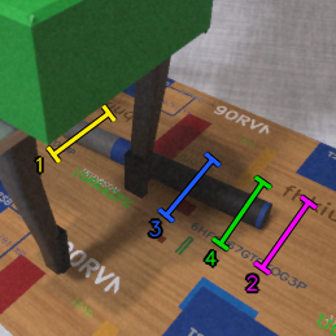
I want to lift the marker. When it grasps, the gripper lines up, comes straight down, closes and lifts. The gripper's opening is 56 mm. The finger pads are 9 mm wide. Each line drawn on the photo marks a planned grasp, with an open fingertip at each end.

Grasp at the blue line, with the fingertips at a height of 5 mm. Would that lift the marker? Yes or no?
Yes
